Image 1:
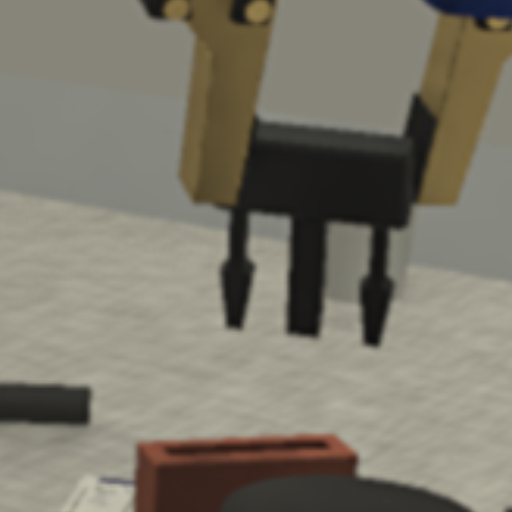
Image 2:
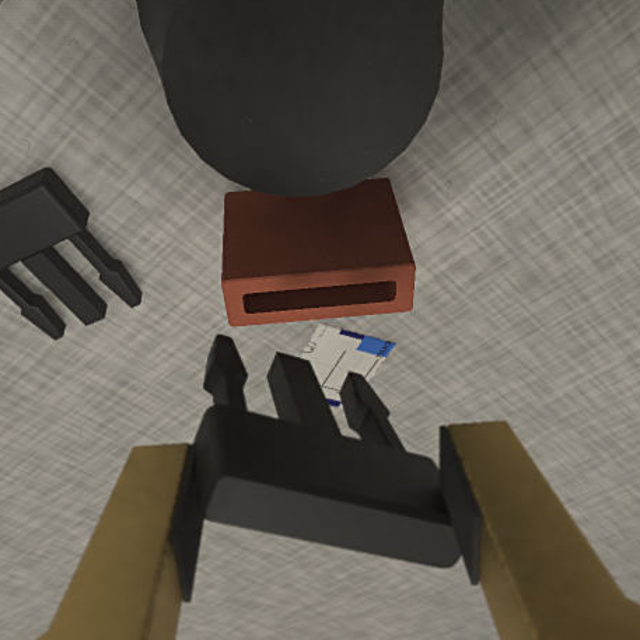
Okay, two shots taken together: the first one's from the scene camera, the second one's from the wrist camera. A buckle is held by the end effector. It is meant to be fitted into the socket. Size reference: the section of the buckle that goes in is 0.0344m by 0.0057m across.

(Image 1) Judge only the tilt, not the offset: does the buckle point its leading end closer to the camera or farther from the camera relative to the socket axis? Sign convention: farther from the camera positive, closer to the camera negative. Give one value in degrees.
22
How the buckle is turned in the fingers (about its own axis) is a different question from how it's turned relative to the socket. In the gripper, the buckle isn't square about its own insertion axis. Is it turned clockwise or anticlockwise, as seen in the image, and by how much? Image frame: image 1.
clockwise, 26°
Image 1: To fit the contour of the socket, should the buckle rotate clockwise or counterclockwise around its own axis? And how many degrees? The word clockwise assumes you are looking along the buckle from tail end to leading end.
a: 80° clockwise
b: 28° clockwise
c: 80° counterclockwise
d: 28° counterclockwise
d
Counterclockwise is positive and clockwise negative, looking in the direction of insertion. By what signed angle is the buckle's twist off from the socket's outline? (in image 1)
-28°
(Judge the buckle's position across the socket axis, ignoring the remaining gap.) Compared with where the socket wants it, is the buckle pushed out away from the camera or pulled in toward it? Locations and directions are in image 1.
Pulled in
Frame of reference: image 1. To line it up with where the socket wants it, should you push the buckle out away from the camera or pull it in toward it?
Push out
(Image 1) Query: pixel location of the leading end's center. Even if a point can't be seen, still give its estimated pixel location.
(304, 330)
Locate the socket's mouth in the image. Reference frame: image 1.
(247, 447)
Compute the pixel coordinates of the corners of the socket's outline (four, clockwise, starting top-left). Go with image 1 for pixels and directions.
(160, 446), (322, 439), (333, 448), (169, 456)
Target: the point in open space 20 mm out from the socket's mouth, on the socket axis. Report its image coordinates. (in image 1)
(252, 352)
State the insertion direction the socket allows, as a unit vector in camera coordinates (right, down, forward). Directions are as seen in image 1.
[-0.04, 0.98, 0.20]
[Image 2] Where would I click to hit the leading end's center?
(287, 367)
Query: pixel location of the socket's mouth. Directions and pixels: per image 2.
(319, 297)
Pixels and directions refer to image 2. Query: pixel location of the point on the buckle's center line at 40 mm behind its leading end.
(335, 498)
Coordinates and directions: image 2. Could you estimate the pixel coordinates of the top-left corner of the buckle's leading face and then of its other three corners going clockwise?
(216, 332), (364, 375), (353, 399), (206, 359)
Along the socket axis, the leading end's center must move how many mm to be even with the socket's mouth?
26.2 mm
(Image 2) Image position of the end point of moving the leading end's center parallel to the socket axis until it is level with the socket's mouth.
(281, 279)
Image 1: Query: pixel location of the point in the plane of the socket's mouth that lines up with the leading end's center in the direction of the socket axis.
(296, 455)
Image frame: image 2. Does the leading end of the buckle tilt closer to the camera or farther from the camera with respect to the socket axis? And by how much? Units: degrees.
Farther, 20°
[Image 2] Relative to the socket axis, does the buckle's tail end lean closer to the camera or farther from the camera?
Closer
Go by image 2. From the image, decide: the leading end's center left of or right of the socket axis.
Left
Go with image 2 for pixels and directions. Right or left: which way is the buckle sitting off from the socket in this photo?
left
